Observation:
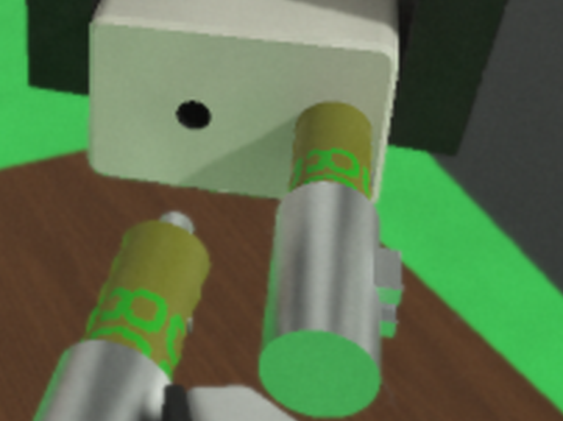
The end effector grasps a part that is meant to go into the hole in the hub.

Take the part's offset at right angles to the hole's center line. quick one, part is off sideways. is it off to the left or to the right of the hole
to the right

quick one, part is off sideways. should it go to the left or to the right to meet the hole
to the left

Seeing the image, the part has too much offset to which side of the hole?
The right

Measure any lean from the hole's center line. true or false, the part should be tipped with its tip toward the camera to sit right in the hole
false

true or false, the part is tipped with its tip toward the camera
true

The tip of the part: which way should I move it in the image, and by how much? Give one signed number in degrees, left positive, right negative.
5.2°

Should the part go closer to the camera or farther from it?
Farther

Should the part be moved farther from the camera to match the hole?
Yes

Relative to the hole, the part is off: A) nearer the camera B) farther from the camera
A
